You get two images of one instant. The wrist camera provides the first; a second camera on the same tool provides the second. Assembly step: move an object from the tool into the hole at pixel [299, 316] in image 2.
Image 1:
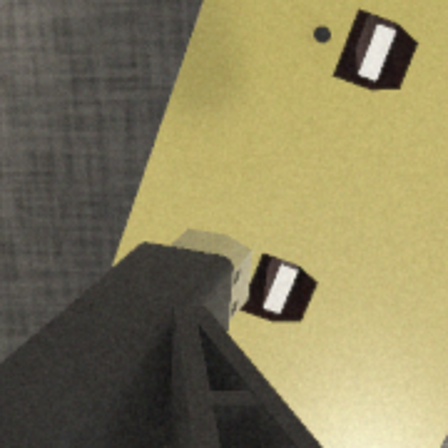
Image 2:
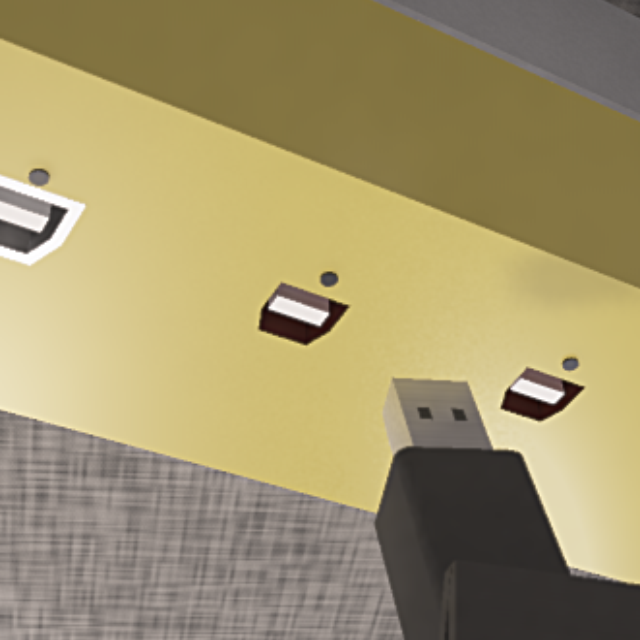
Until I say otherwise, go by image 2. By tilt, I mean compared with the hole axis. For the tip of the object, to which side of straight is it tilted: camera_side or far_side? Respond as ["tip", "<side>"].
["tip", "far_side"]

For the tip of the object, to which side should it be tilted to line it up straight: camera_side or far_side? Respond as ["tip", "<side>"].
["tip", "camera_side"]

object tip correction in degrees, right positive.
8

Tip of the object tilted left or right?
Left

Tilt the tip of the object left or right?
Right

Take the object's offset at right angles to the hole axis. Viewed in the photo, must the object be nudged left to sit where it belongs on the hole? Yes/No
Yes

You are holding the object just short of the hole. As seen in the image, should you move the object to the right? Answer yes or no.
No

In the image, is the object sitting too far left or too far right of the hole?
Right

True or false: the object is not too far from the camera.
True

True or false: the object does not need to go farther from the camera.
False

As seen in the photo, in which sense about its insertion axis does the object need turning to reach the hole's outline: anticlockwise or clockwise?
clockwise

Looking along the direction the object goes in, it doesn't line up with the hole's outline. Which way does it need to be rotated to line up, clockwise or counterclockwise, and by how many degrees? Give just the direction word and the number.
clockwise 16
